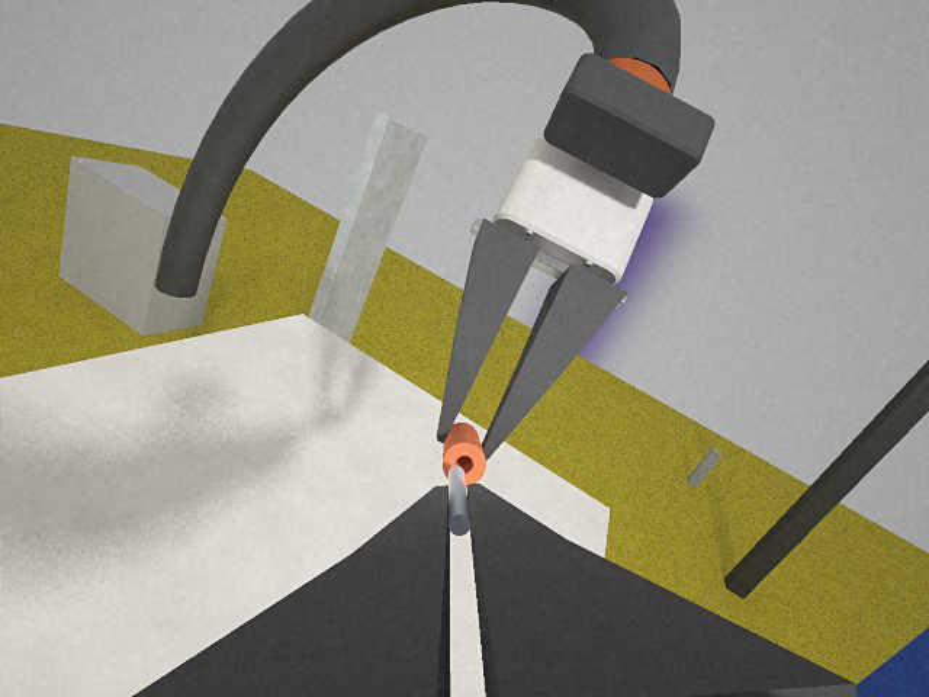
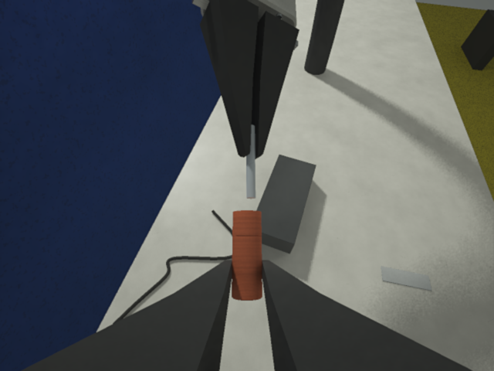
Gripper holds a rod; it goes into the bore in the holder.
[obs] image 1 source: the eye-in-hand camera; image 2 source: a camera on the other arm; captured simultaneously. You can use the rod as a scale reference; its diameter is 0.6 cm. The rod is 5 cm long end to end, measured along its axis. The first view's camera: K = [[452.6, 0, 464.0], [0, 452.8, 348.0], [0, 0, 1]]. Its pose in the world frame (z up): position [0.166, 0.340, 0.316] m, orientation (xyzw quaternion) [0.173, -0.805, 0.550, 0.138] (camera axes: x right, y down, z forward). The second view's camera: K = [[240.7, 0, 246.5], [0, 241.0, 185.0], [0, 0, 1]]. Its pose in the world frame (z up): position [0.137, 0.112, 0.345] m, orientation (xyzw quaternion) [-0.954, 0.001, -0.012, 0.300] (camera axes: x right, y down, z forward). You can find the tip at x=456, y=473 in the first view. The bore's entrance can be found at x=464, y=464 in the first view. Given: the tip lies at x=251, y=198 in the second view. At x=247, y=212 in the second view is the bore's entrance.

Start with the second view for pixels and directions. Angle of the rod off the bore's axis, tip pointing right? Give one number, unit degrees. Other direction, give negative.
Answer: 0
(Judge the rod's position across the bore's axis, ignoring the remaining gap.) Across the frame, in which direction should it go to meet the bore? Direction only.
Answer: left
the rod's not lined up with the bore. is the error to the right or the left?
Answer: to the right
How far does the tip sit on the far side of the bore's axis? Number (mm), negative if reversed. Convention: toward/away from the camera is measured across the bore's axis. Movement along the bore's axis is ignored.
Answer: +2.3
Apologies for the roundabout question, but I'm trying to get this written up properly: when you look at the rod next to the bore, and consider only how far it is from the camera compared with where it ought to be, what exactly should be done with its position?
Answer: Move it closer to the camera
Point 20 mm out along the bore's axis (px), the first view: x=466, y=479
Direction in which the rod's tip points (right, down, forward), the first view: [-0.04, -0.01, 1.00]
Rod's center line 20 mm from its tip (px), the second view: x=250, y=168
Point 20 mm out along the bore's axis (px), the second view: x=247, y=181
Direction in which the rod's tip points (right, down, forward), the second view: [0.01, 0.97, -0.23]
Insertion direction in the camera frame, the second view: [0.00, 0.97, -0.24]
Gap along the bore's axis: 9.4 mm
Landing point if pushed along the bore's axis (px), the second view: x=251, y=212
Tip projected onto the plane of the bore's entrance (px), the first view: x=456, y=466
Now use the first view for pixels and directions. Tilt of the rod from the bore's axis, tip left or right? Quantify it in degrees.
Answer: 0 deg
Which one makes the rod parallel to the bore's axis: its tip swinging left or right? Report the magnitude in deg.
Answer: 0 deg
